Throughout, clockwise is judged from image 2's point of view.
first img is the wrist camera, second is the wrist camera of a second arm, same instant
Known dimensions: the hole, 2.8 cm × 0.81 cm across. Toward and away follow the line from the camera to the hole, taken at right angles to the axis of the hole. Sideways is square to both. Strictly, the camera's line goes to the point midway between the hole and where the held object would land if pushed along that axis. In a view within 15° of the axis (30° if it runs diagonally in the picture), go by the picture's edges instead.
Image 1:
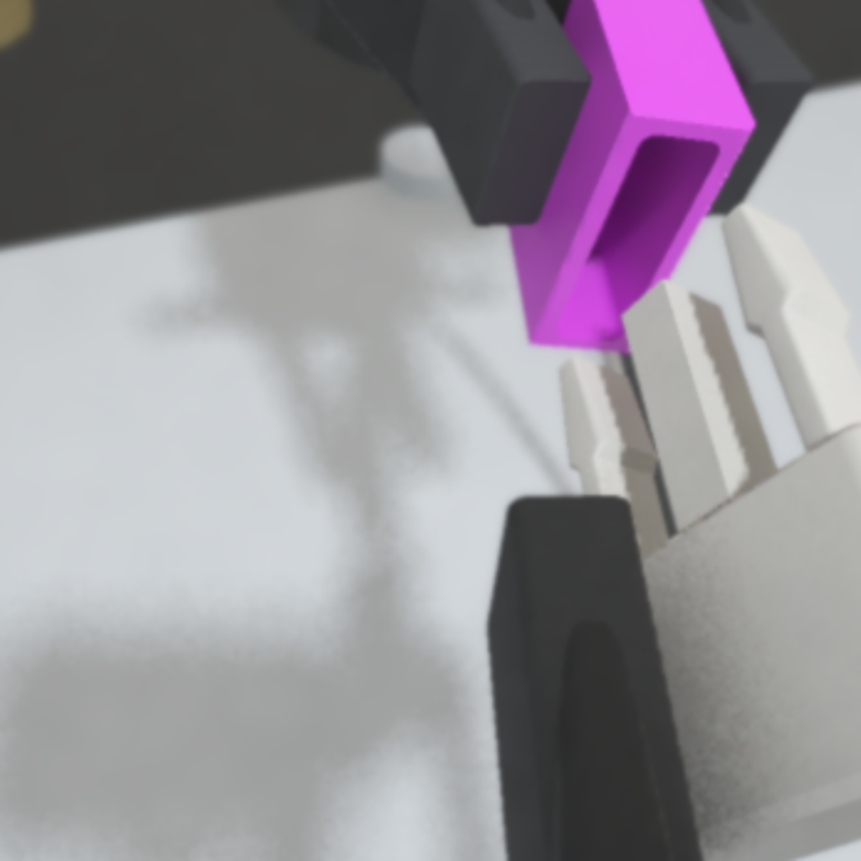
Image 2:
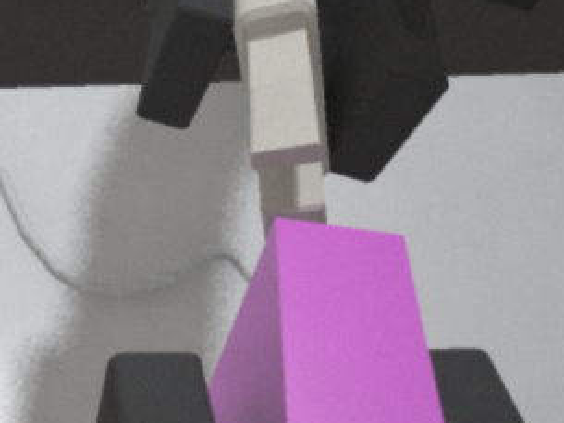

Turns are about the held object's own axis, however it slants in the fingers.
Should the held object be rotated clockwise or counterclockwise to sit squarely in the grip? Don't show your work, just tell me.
Clockwise

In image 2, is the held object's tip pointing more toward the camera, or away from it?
Toward

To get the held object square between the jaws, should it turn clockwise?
Yes
